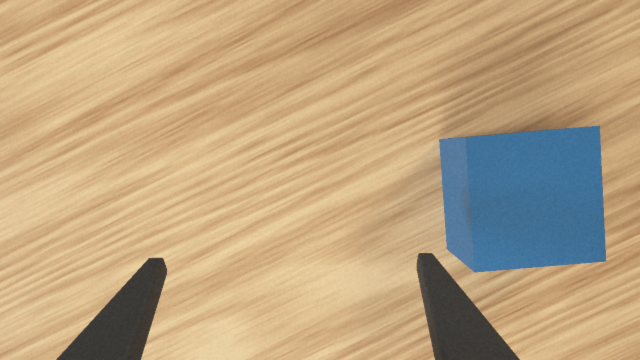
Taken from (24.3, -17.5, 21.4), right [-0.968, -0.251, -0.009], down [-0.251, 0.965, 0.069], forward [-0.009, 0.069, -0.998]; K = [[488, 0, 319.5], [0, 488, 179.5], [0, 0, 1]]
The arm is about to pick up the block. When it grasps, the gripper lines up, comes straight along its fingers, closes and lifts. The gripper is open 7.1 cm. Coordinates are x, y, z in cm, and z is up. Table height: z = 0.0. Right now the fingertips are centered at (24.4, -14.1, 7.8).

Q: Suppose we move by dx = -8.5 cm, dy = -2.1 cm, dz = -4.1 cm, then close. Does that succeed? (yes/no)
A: yes

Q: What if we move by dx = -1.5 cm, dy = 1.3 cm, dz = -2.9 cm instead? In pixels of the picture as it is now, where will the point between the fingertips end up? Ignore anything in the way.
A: (328, 288)

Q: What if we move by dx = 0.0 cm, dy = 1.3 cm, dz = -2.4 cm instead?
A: (286, 282)

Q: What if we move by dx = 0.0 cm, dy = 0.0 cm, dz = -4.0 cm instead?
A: (299, 236)

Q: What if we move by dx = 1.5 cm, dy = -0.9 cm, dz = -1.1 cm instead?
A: (252, 211)

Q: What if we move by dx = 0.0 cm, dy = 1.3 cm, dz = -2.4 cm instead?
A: (286, 281)

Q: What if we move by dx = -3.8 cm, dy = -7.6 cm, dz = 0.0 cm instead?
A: (494, 29)

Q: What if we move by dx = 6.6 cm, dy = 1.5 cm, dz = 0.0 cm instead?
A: (51, 252)

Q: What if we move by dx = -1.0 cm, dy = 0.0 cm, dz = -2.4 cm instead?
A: (326, 252)
